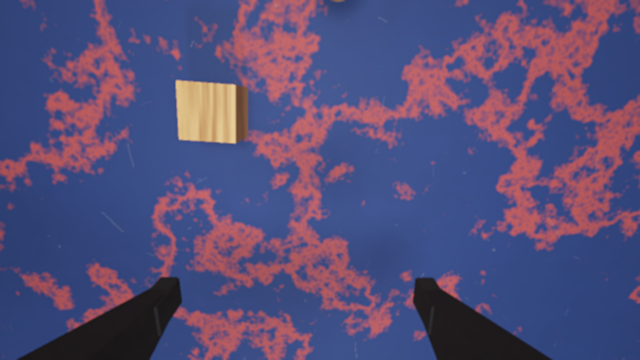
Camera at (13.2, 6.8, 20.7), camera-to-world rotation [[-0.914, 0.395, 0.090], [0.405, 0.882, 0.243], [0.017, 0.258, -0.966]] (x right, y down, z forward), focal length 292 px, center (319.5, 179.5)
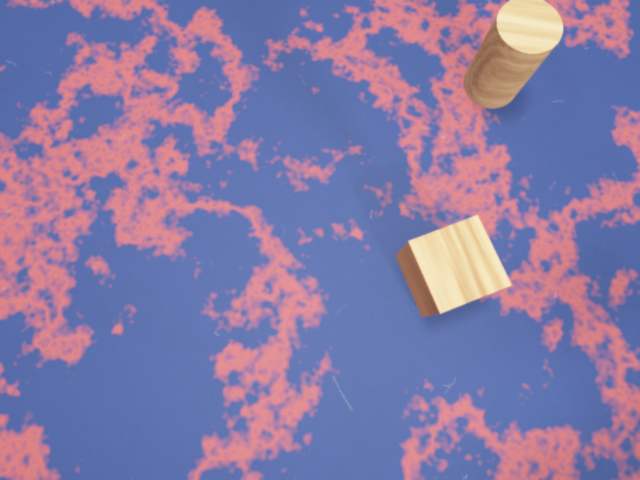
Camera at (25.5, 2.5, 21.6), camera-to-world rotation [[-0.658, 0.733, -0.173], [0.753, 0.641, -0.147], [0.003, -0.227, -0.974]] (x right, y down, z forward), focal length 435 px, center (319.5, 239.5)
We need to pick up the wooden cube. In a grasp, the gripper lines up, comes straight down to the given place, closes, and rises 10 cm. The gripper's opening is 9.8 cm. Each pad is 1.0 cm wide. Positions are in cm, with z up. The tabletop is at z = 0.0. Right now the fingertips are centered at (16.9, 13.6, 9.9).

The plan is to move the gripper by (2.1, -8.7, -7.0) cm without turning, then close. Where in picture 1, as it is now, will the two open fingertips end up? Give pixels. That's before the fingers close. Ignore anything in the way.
(126, 110) and (293, 112)

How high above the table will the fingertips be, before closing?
2.9 cm

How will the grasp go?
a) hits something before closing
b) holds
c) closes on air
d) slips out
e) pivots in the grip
b

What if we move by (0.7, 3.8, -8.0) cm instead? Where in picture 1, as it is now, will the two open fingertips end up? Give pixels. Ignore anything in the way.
(249, 265) and (385, 266)

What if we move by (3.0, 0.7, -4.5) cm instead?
(177, 269) and (345, 270)

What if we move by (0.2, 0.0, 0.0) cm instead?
(176, 291) and (408, 292)

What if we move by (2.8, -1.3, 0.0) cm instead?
(105, 289) and (340, 290)

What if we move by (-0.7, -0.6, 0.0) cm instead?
(189, 272) and (425, 273)

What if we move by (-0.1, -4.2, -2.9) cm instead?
(164, 181) and (367, 183)

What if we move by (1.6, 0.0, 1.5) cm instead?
(126, 330) and (386, 330)

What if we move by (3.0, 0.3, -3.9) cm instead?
(168, 270) and (342, 271)
